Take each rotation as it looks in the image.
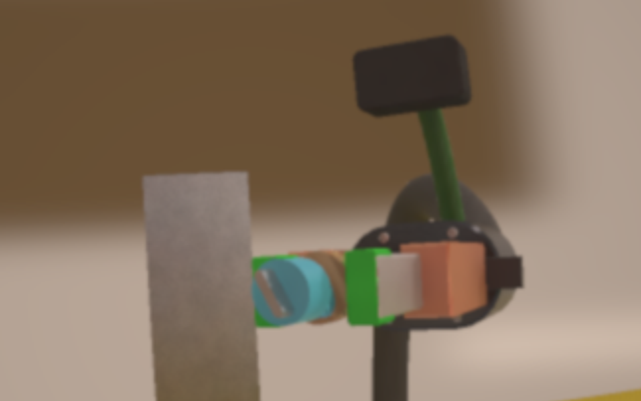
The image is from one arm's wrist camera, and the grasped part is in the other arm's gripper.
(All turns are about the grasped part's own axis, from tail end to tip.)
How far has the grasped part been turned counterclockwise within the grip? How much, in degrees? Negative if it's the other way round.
28
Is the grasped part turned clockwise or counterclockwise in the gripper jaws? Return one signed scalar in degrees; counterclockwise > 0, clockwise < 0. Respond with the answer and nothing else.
28
